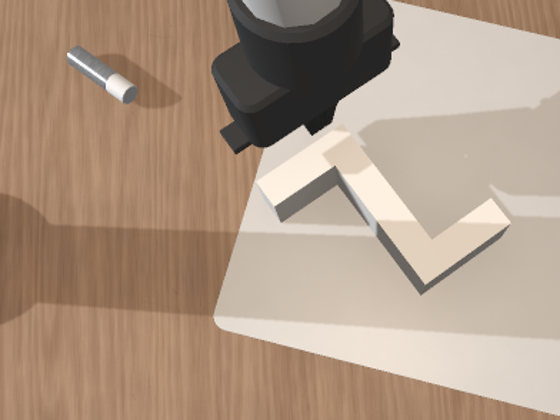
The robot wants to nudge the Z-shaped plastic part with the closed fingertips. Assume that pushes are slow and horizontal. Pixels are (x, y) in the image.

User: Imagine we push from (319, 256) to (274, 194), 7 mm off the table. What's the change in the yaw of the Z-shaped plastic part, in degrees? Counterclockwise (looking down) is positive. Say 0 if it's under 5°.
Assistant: -10

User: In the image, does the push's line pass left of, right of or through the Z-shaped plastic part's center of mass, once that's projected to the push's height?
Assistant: Left of it

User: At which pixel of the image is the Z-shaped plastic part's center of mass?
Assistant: (382, 210)

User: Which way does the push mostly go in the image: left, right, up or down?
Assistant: up
